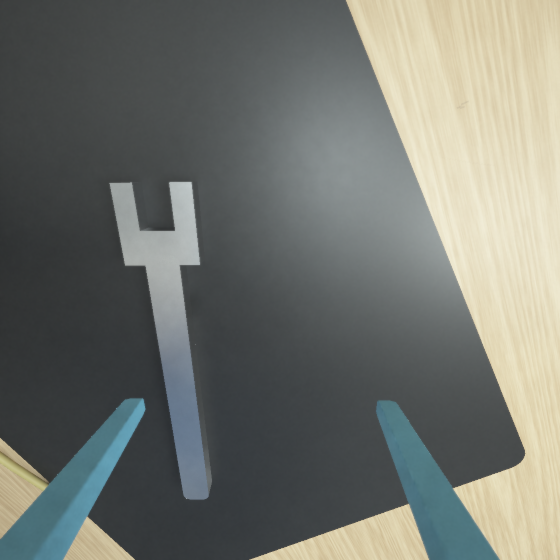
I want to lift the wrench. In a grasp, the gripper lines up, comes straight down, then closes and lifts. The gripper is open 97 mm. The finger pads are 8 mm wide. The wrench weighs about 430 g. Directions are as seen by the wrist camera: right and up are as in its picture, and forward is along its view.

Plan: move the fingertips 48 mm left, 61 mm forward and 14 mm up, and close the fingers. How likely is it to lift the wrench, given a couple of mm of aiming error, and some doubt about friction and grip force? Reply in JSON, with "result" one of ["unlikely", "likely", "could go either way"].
{"result": "likely"}

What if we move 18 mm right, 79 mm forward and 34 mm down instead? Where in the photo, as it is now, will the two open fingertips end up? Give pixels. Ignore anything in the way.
(222, 408) and (367, 409)

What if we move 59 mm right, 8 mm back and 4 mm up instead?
(284, 400) and (532, 402)

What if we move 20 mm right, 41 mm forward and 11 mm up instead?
(213, 353) and (389, 354)

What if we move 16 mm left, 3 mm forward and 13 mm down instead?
(110, 432) and (337, 434)
